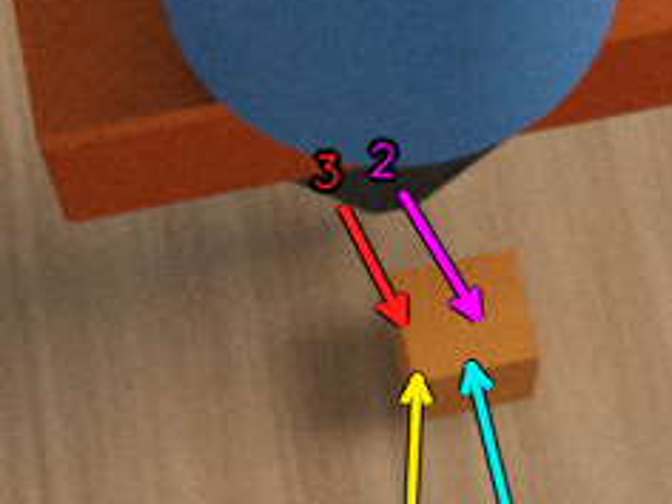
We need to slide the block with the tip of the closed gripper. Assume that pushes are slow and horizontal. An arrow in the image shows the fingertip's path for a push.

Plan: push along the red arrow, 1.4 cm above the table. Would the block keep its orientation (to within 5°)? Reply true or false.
false
